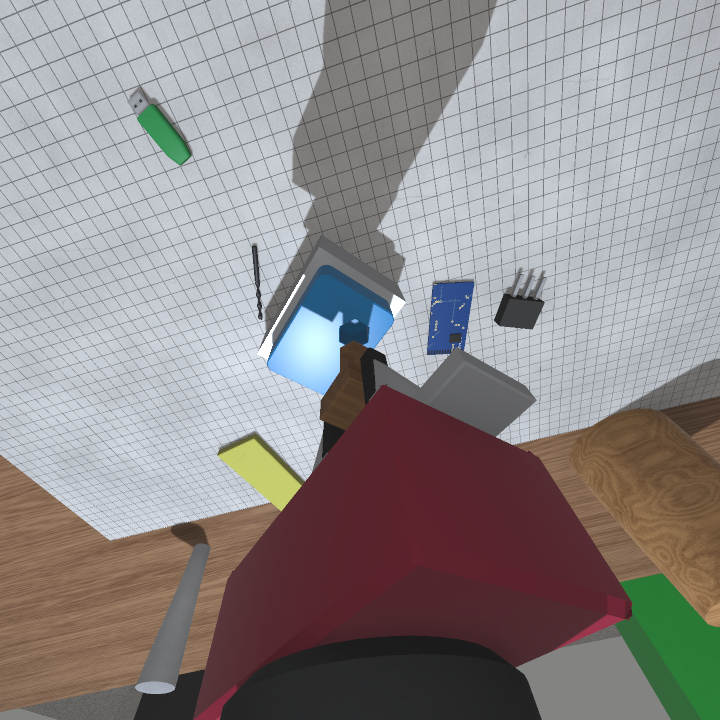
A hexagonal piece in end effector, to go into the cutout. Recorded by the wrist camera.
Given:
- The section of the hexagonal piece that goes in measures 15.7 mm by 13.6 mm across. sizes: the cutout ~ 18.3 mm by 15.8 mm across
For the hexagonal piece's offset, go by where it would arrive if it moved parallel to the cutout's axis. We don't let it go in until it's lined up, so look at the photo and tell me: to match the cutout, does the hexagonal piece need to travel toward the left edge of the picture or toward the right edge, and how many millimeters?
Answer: Toward the right edge, 1.3 mm

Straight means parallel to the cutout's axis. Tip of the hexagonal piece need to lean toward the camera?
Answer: Yes

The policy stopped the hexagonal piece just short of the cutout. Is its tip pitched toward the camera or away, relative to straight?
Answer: Its tip is pitched away from the camera.

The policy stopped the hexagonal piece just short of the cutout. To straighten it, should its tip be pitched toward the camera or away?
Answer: Its tip should be pitched toward the camera.

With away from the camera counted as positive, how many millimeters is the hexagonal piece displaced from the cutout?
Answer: 1.4 mm
